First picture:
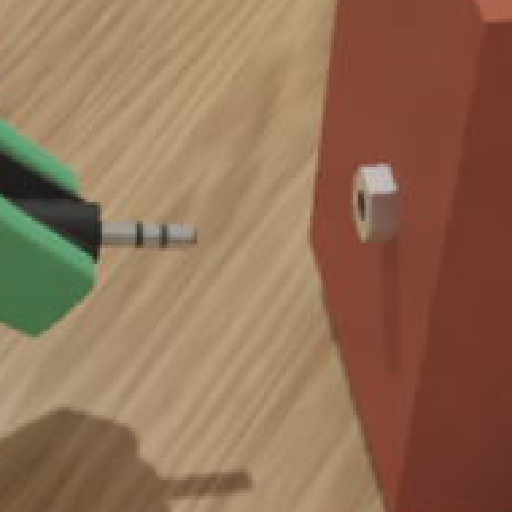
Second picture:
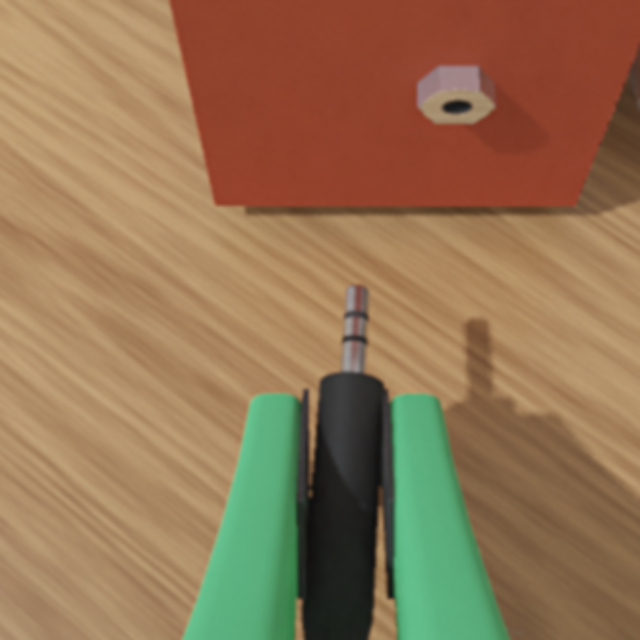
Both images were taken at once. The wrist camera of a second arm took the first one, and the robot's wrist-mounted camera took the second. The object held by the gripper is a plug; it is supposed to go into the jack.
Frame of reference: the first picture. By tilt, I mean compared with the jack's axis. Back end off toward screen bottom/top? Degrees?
Toward screen top, 7°

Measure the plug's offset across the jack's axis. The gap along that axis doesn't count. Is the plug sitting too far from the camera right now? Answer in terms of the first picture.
Yes

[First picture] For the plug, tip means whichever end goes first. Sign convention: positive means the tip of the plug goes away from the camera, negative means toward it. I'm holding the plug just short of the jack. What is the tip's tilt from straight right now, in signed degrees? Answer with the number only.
2
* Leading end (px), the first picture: (194, 237)
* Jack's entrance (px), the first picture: (362, 205)
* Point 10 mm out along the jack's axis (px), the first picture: (288, 212)
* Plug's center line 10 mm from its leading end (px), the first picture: (125, 234)
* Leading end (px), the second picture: (358, 288)
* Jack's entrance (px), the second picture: (457, 107)
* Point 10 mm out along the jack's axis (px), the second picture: (460, 174)
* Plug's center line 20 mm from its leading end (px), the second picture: (349, 429)
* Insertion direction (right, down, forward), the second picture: [0.00, -0.88, 0.48]
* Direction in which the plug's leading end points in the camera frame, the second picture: [0.06, -0.82, 0.57]
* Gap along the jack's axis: 19.6 mm
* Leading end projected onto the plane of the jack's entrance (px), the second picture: (357, 160)
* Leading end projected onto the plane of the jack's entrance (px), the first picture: (330, 225)
